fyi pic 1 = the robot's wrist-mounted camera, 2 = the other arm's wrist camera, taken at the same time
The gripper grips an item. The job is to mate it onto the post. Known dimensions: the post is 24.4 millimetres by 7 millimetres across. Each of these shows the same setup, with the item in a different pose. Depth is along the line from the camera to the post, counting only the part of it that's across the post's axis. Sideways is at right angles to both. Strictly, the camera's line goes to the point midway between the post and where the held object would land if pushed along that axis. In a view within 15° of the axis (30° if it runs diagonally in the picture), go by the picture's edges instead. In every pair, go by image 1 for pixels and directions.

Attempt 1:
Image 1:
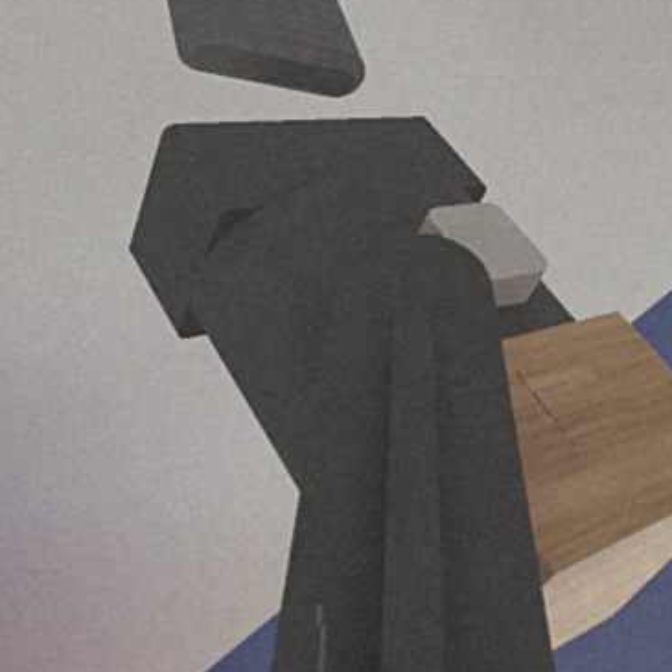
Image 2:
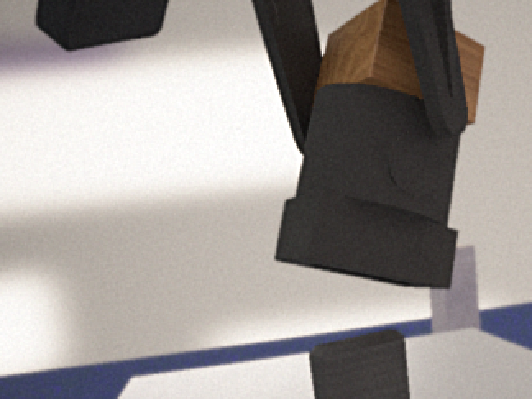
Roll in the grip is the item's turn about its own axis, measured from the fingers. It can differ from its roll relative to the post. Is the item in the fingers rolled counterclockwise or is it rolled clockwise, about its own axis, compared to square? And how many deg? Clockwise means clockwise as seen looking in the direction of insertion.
23.3° clockwise

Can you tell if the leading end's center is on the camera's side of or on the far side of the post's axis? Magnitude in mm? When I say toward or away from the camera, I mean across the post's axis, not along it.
4.7 mm to the far side

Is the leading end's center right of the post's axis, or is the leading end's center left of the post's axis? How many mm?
2.9 mm left
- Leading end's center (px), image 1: [285, 180]
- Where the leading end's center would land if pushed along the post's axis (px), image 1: [264, 105]
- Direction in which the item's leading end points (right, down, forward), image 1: [-0.53, -0.70, 0.48]

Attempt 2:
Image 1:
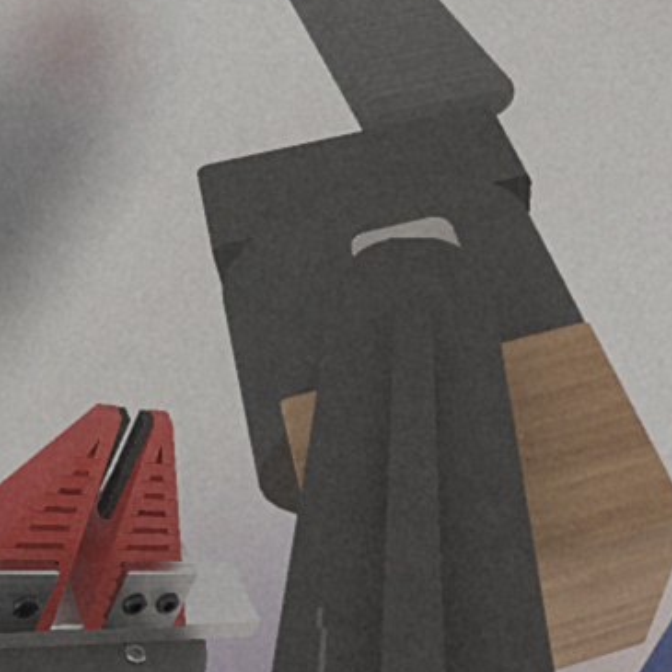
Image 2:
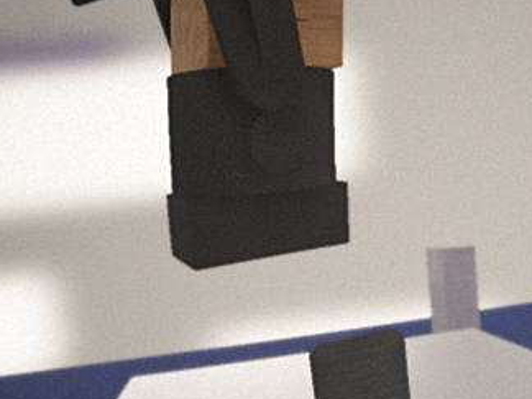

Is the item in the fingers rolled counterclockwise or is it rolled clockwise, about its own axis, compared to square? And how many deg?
2.6° counterclockwise

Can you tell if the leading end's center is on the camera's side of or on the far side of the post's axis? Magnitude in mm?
11.8 mm to the camera's side

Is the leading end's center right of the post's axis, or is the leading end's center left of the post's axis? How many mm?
15.4 mm left
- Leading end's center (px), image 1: [354, 189]
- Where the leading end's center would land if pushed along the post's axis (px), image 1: [313, 107]
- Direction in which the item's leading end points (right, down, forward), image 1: [-0.27, -0.72, 0.64]

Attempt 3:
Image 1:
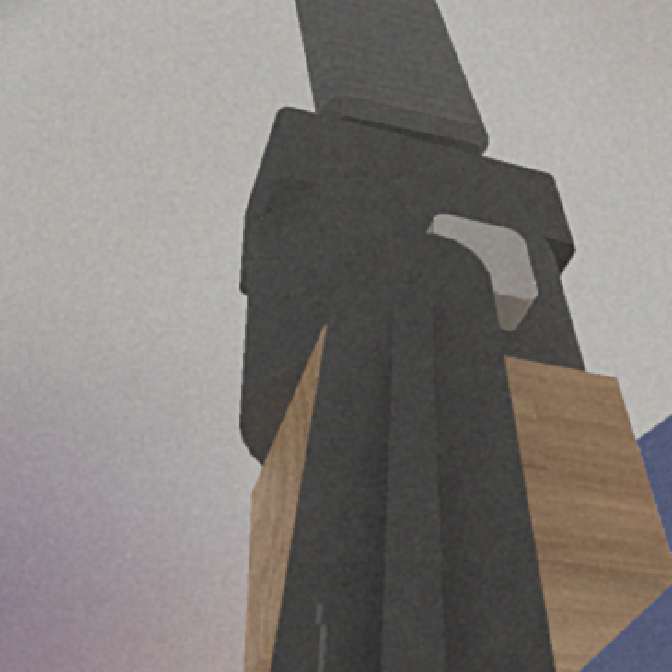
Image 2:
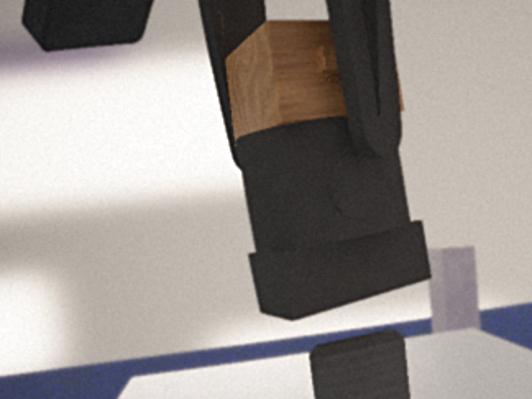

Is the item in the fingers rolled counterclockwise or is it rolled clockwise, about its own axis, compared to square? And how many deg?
20.7° clockwise

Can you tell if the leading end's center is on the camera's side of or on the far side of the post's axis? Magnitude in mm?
0.1 mm to the far side

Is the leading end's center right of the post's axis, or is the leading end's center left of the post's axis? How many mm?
2.9 mm left
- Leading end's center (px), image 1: [399, 196]
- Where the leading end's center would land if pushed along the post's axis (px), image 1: [386, 146]
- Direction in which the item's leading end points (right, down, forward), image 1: [-0.08, -0.69, 0.71]

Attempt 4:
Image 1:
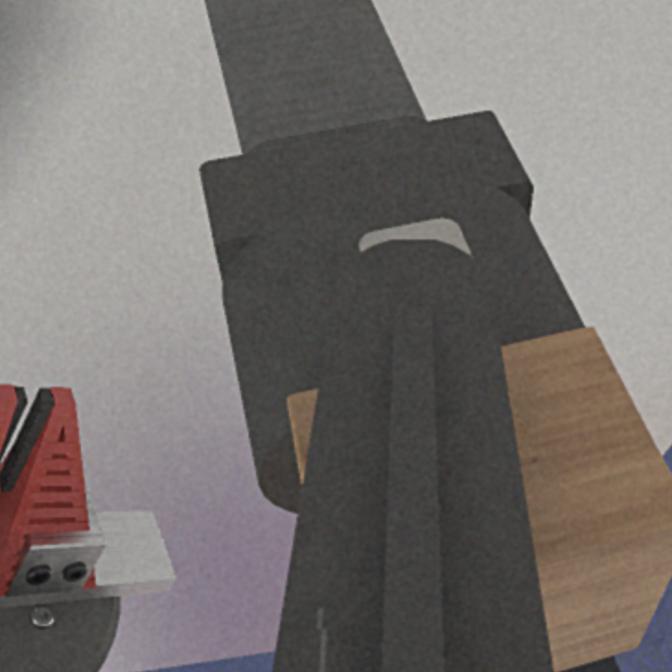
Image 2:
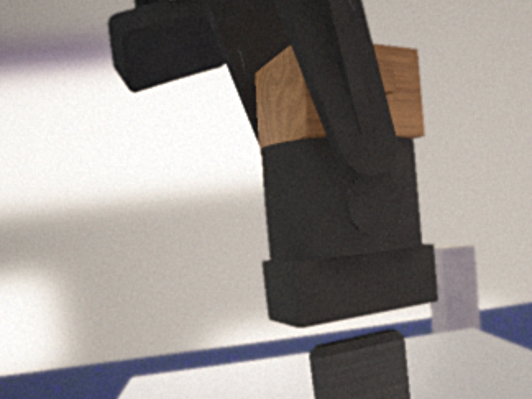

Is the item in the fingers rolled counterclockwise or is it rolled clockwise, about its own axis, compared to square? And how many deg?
0.0°

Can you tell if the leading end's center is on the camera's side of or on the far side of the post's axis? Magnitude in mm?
0.0 mm

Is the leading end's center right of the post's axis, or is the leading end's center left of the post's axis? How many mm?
0.0 mm
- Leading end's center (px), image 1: [354, 190]
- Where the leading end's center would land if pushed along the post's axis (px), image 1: [342, 158]
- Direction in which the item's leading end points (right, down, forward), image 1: [-0.27, -0.72, 0.64]

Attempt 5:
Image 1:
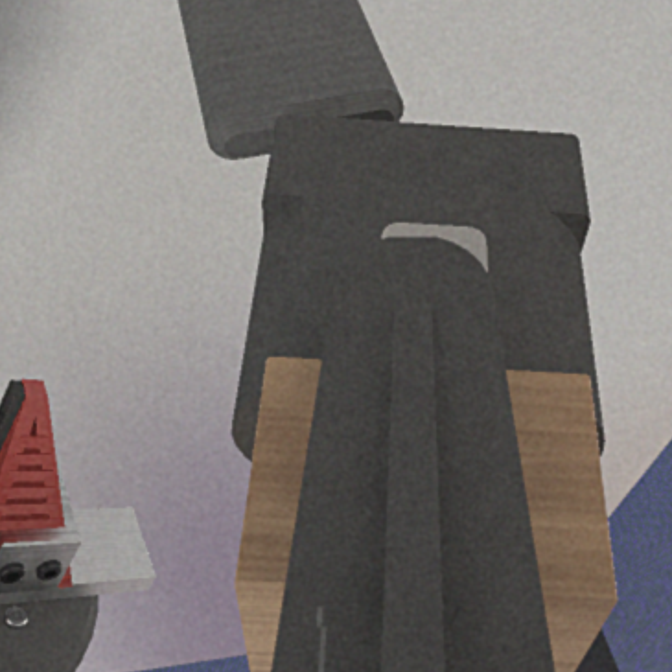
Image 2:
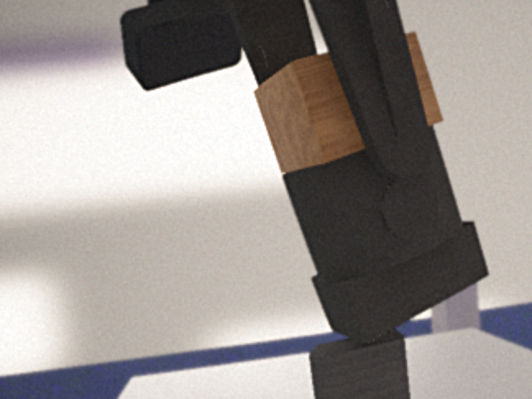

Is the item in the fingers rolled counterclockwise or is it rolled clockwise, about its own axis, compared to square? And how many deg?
4.1° clockwise

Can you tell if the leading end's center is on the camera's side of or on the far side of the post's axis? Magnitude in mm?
7.5 mm to the far side

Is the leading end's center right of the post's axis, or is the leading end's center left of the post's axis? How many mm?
10.8 mm right
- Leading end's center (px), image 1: [423, 178]
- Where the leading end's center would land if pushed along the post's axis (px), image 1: [408, 145]
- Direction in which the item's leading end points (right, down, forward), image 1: [0.02, -0.76, 0.65]

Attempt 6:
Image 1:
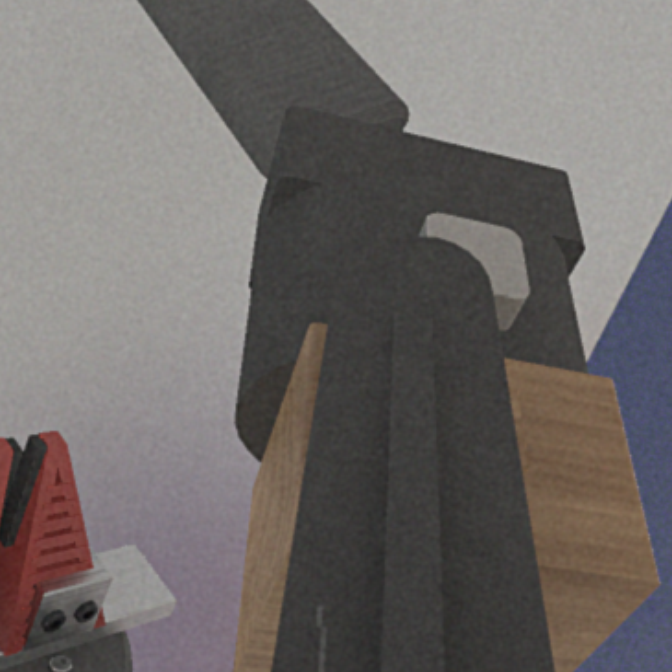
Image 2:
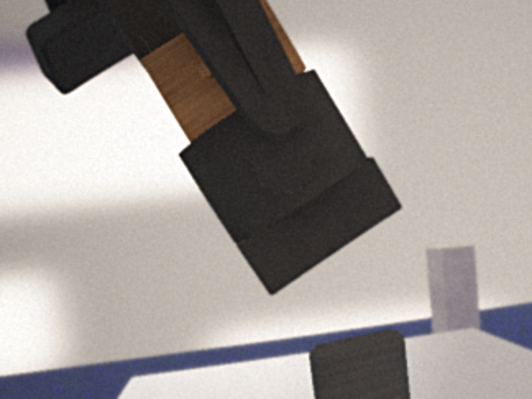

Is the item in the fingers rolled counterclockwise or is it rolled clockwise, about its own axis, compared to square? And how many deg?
17.7° clockwise

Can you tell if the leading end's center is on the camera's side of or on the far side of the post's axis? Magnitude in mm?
6.8 mm to the camera's side
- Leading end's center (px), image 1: [411, 194]
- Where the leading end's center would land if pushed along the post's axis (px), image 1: [335, 105]
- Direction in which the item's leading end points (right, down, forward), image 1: [-0.03, -0.70, 0.71]
